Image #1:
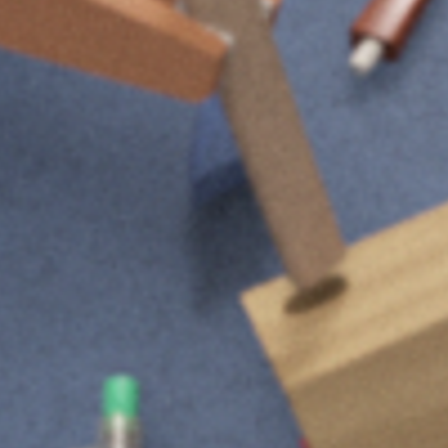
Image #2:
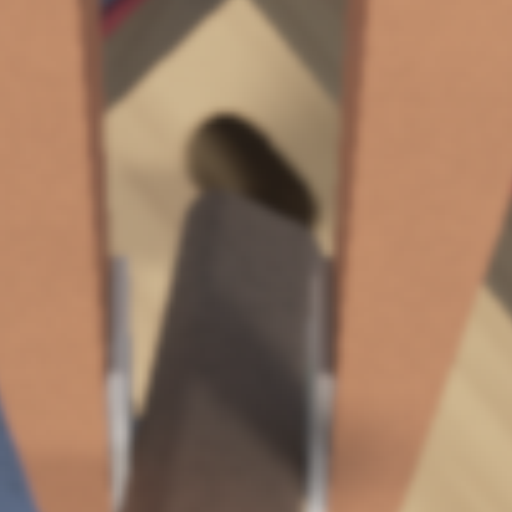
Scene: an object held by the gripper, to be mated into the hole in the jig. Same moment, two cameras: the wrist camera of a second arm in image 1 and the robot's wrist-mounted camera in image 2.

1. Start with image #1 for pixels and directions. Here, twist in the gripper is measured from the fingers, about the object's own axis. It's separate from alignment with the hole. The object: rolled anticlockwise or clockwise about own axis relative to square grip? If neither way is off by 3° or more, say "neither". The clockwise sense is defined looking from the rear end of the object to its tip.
Clockwise

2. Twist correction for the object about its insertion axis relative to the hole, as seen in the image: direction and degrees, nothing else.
clockwise 23°

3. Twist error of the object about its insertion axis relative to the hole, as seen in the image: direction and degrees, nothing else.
counterclockwise 23°

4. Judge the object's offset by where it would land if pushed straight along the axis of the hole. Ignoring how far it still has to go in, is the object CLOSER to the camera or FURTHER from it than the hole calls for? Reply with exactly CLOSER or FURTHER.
CLOSER

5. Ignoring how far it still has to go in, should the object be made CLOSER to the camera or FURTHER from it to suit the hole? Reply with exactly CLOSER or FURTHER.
FURTHER

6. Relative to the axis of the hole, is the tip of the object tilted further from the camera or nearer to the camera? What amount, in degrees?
0°

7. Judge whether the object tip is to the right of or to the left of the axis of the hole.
Right

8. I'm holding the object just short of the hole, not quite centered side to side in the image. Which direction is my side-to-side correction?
Leftward.

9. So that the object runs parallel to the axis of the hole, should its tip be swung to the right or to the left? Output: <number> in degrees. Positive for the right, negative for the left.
0
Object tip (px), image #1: (318, 267)
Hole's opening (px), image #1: (314, 295)
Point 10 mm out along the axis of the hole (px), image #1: (299, 256)
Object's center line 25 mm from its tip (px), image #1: (279, 161)
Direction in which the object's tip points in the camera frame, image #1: [0.19, 0.72, 0.66]
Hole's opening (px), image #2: (252, 184)
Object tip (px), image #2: (253, 242)
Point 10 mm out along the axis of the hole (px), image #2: (245, 219)
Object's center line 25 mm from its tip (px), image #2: (239, 340)
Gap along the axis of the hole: 6.9 mm
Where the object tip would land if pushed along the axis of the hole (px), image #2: (257, 218)
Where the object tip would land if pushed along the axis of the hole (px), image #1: (328, 293)

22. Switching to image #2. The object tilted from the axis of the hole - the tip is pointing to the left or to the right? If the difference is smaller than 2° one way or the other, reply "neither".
neither
